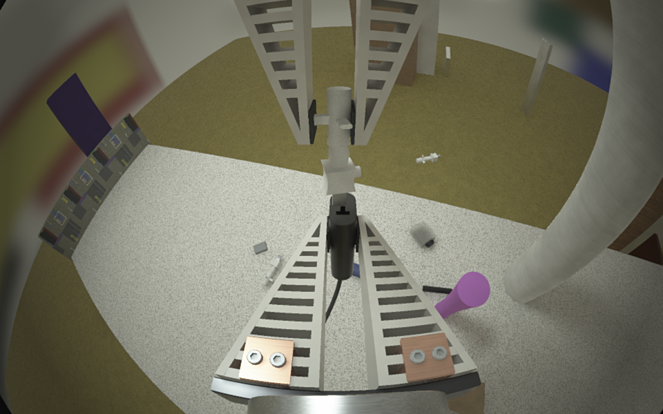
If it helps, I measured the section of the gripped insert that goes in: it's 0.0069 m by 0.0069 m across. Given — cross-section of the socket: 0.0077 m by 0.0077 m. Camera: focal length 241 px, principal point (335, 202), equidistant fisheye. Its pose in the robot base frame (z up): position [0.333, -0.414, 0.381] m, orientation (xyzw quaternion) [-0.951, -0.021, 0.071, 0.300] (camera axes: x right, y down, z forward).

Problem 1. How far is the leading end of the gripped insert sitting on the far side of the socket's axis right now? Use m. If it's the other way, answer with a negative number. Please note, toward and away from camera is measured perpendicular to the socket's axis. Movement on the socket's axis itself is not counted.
-0.0021

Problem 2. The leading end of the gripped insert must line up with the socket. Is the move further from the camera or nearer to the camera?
further

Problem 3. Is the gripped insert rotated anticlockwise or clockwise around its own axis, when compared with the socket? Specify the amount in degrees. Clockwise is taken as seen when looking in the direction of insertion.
Hard to tell from this view: somewhere between 7° clockwise and 23° anticlockwise. I'd look again from closer, or from another side.

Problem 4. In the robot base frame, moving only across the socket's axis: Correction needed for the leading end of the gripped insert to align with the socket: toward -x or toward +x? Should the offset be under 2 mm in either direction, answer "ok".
+x

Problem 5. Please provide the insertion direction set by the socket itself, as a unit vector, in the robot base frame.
[-0.09, -0.28, -0.96]

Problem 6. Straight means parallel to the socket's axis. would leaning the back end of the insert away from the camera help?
no

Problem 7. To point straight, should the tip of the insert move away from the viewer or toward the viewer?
away

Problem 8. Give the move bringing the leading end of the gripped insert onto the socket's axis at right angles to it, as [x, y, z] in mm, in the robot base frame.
[2.4, 2.2, -0.9]

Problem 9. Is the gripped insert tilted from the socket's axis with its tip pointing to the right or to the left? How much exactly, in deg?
left, 1°

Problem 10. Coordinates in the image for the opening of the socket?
(342, 210)

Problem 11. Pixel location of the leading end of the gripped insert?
(338, 202)

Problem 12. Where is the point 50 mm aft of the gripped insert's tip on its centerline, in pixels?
(339, 108)

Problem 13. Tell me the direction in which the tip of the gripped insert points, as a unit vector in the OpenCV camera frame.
[0.00, 0.80, 0.61]

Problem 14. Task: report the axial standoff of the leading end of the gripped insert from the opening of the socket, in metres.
0.0076 m

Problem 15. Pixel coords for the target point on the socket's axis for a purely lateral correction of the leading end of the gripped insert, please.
(342, 199)

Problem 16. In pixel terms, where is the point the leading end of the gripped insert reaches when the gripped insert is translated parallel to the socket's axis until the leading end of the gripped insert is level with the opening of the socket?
(338, 212)
